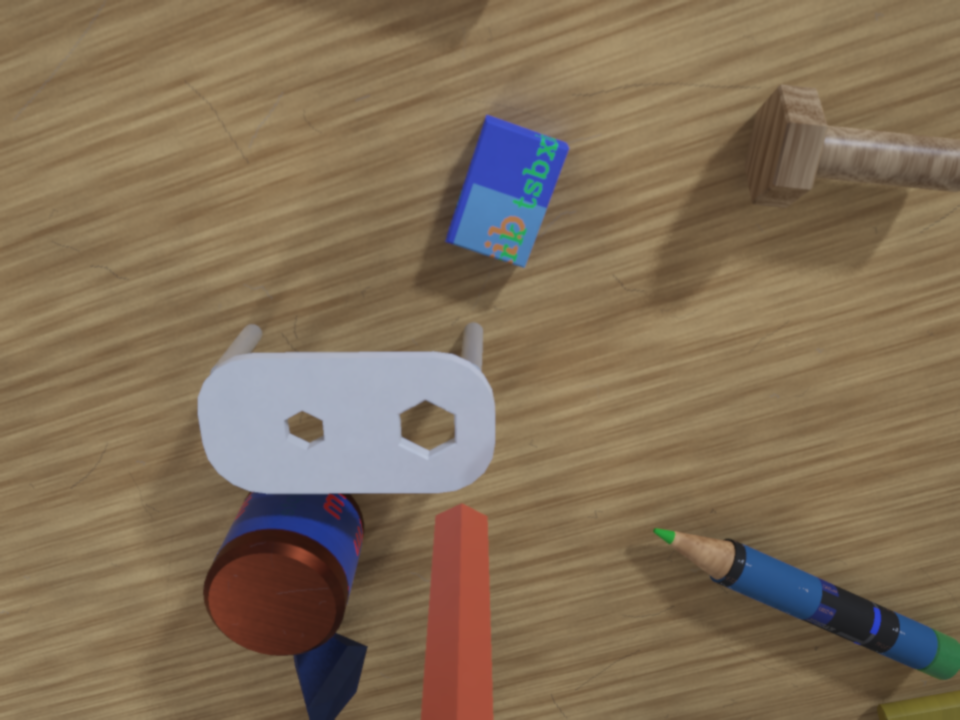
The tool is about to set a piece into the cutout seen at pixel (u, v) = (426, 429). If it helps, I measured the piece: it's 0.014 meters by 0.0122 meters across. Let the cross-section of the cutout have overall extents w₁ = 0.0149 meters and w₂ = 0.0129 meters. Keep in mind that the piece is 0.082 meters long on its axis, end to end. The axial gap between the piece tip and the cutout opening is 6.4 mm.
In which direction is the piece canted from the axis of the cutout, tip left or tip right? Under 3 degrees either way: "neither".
neither

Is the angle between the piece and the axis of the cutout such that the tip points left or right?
left

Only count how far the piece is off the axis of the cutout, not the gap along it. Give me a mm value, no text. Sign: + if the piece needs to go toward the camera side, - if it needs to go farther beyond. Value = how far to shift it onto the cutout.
21.6

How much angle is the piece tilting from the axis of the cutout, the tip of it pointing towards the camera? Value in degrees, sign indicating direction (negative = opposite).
0

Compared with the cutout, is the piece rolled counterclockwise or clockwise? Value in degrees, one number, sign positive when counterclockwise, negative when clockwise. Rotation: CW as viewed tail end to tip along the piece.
-2
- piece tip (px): (461, 528)
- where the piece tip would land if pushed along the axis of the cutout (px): (462, 513)
